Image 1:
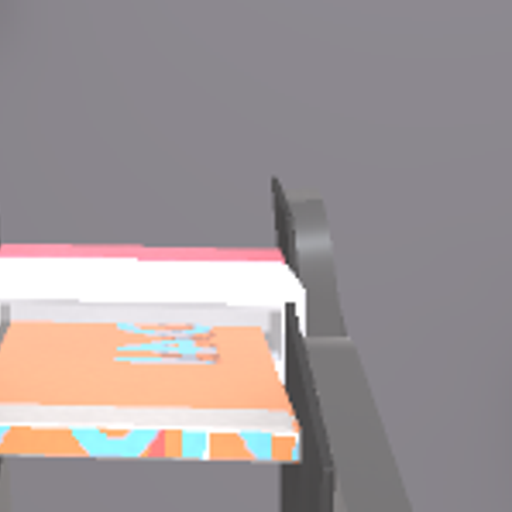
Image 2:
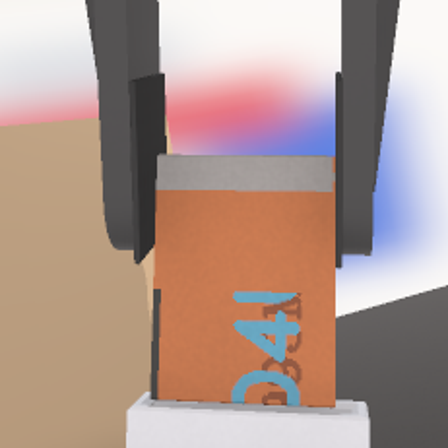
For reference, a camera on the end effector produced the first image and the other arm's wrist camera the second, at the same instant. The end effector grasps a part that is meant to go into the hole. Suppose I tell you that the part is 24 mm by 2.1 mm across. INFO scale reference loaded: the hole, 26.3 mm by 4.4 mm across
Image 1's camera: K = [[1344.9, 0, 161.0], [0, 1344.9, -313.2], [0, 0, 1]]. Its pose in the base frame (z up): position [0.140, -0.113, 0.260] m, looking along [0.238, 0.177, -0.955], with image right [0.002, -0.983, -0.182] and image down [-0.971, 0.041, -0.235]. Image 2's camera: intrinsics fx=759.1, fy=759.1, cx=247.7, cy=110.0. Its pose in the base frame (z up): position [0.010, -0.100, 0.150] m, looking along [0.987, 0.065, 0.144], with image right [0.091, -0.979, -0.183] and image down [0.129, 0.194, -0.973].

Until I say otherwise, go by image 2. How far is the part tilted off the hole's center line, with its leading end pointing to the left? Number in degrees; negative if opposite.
0

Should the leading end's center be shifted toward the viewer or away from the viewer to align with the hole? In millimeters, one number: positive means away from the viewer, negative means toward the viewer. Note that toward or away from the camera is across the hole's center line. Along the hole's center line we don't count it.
-0.1

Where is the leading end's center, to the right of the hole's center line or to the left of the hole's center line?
Left

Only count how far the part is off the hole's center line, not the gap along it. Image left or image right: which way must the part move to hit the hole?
Image right
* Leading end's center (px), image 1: (130, 335)
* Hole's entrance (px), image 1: (140, 335)
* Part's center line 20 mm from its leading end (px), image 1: (128, 395)
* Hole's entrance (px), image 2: (249, 403)
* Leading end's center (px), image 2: (242, 402)
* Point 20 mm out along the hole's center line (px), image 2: (252, 246)
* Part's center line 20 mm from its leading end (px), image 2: (244, 245)
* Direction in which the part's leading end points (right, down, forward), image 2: [-0.01, 0.99, -0.13]
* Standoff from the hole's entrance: 0.2 mm
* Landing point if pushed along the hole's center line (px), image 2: (242, 403)
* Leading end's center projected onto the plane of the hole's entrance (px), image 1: (130, 335)

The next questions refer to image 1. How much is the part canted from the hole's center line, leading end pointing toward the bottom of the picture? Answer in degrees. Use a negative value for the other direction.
0

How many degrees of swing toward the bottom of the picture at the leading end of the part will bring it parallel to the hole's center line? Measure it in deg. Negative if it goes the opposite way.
0

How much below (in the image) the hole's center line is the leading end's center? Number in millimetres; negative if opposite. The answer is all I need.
0.0
